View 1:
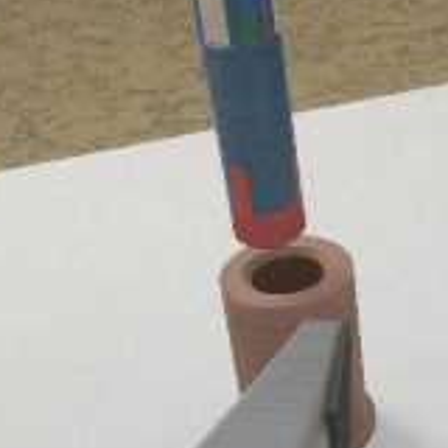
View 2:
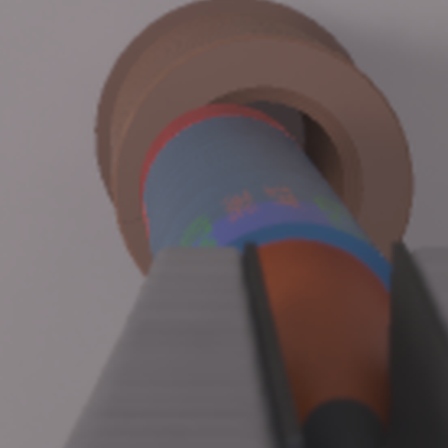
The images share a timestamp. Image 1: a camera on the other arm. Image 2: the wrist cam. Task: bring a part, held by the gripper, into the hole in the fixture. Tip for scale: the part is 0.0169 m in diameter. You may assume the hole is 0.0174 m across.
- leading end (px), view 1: [270, 231]
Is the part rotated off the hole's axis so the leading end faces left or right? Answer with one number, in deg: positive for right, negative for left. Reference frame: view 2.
-1
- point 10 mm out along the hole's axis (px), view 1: [281, 232]
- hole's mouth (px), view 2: [263, 185]
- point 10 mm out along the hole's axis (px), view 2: [271, 199]
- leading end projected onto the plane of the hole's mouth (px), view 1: [274, 261]
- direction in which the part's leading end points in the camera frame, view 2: [-0.01, -0.09, 1.00]
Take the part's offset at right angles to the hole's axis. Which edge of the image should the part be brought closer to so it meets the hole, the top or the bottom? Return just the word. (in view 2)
bottom
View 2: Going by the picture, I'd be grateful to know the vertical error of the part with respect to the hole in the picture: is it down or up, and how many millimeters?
Up, 1.1 mm
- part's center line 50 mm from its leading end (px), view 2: [276, 299]
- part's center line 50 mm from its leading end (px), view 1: [239, 26]
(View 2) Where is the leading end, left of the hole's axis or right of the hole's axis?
left
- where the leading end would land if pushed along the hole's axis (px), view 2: [218, 174]
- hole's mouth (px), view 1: [286, 269]
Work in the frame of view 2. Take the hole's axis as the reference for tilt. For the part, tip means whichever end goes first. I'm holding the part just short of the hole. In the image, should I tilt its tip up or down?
Down
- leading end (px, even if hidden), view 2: [222, 185]
